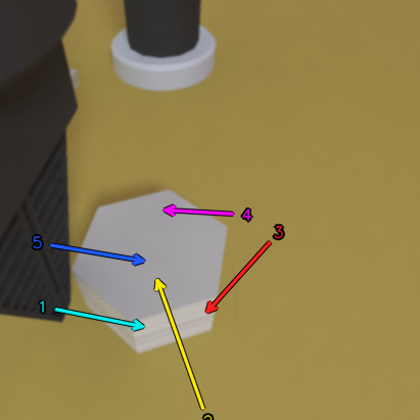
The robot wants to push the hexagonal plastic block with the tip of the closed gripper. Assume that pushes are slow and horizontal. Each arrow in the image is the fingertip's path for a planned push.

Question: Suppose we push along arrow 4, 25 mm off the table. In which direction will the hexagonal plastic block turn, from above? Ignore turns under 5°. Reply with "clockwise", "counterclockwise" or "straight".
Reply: counterclockwise

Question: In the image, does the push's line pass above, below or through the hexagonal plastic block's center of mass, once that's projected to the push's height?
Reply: Above it

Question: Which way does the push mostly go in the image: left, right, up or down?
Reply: left

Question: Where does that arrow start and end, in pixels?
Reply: From [232, 213] to [165, 210]
